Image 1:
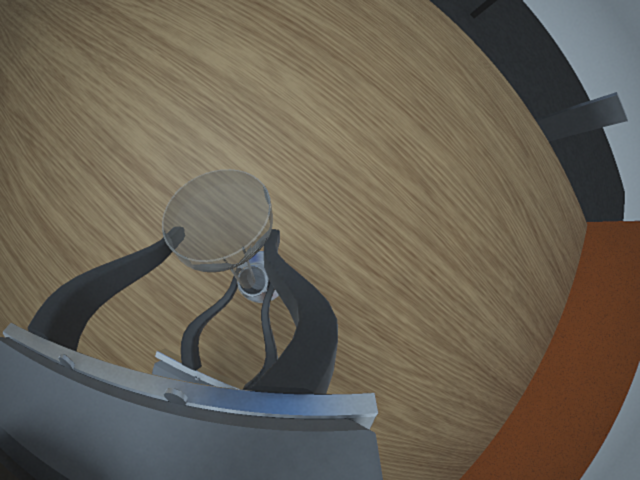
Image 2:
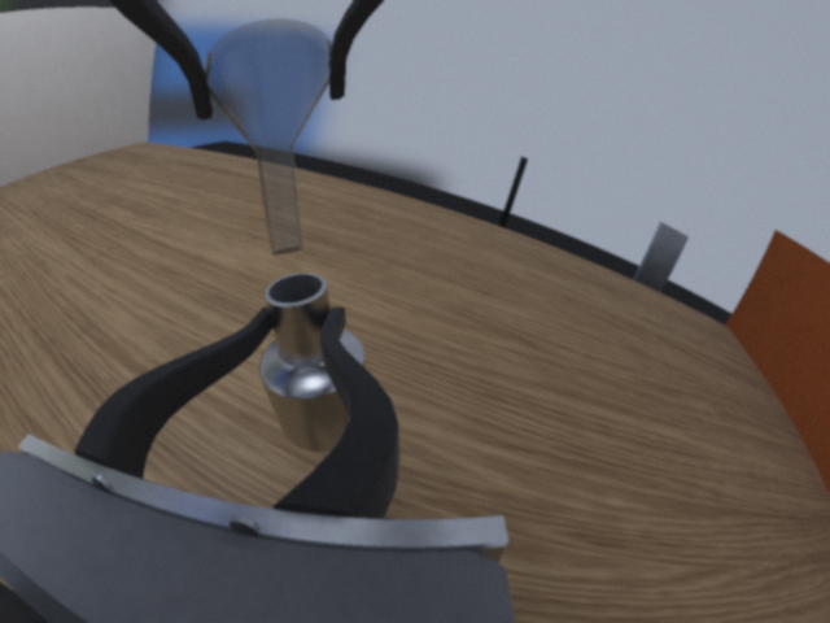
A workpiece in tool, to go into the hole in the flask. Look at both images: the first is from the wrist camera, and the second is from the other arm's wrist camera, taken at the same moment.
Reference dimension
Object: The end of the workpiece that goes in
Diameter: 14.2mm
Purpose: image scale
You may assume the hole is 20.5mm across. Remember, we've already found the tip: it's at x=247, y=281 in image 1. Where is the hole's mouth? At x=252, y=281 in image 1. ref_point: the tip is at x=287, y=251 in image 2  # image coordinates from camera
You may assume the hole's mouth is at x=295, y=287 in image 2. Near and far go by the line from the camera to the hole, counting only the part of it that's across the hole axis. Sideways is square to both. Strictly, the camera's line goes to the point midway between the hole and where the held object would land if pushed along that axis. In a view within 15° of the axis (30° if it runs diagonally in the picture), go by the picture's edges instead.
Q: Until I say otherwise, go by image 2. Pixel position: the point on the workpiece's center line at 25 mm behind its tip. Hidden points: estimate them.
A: x=278, y=184
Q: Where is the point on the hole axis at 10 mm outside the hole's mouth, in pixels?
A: x=290, y=263
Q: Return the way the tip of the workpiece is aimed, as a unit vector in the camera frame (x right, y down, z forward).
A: [0.17, 0.98, 0.11]
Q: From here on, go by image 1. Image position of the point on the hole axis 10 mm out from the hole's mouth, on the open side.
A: x=249, y=282
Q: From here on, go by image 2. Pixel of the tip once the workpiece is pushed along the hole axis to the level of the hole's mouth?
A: x=294, y=286
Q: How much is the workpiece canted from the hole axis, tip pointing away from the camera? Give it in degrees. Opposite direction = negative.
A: -29.0
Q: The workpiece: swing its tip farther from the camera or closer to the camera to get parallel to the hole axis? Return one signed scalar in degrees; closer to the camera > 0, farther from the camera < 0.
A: -29.0
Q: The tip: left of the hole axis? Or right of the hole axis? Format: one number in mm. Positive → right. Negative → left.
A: -0.3
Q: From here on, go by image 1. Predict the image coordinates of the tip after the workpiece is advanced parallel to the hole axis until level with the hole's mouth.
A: x=251, y=279
